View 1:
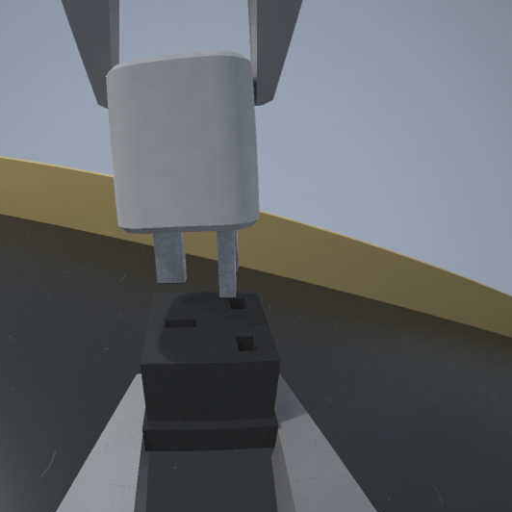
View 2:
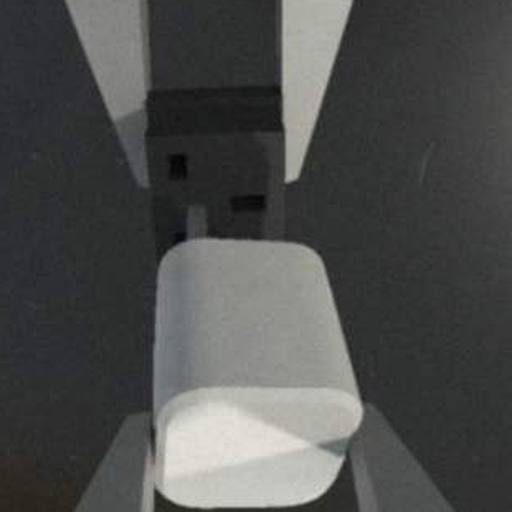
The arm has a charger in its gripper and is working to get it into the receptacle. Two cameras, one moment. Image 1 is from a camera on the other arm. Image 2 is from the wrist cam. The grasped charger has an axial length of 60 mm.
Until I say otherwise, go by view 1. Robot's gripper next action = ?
Tilt the charger's rear end 2° right and 6° closer to the camera, pivoting on its leading end. Roll it 8° counterclockwise, as seen from its rear end. Shift the charger 2.7 mm right and 8.9 mm closer to the camera. Then guide it straight in.
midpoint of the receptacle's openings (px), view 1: (207, 321)
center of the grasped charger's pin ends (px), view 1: (197, 281)
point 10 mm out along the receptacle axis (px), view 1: (207, 289)
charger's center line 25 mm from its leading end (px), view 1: (192, 195)
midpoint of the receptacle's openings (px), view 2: (218, 205)
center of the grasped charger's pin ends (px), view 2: (230, 253)
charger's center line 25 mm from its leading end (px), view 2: (238, 325)
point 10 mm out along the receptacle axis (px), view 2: (218, 226)
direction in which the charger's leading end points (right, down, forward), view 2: [-0.09, -0.64, 0.76]
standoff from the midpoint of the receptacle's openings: 8.3 mm
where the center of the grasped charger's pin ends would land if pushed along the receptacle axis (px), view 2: (229, 235)
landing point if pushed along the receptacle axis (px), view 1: (198, 307)
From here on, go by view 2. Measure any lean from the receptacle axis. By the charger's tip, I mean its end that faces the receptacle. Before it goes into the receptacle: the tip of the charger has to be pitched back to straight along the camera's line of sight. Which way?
Away from the lens
